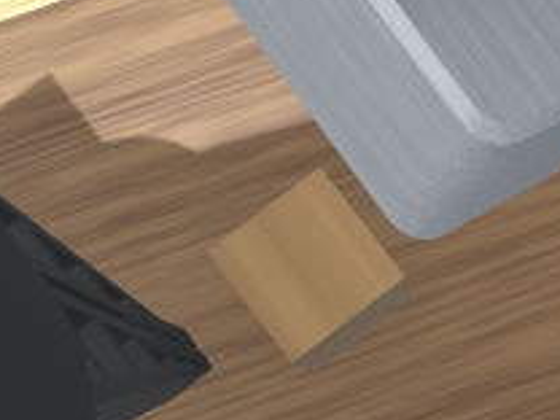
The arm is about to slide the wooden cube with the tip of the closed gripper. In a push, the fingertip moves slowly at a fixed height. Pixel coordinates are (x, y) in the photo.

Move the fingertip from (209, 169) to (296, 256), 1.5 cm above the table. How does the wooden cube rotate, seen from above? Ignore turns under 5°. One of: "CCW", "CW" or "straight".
straight
